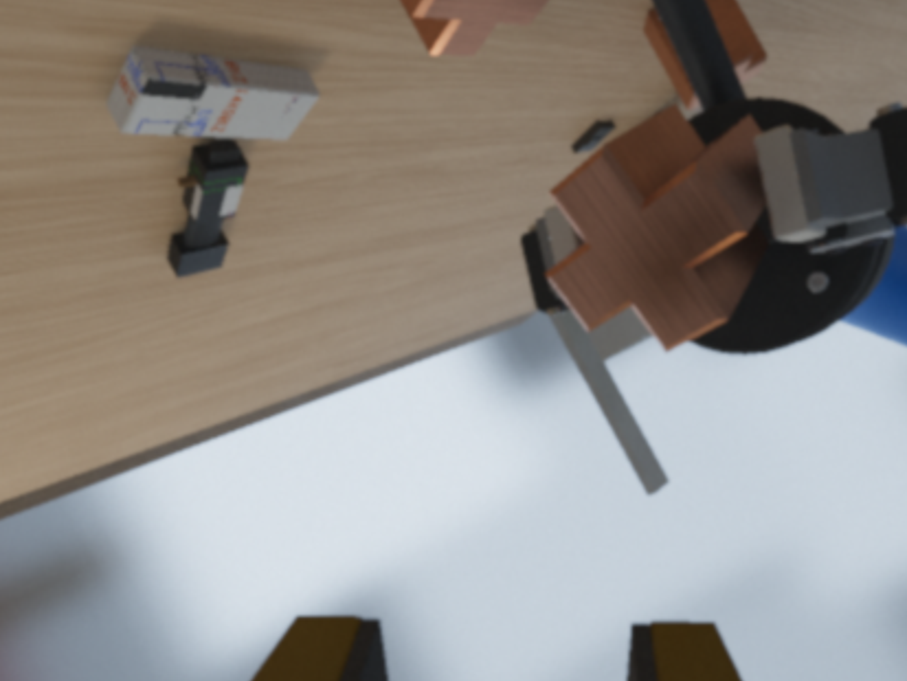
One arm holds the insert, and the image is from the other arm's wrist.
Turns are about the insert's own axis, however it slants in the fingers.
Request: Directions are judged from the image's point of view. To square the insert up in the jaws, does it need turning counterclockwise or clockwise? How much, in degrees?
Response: 18 deg clockwise
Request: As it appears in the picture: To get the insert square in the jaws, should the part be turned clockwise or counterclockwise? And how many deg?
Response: 18 deg clockwise
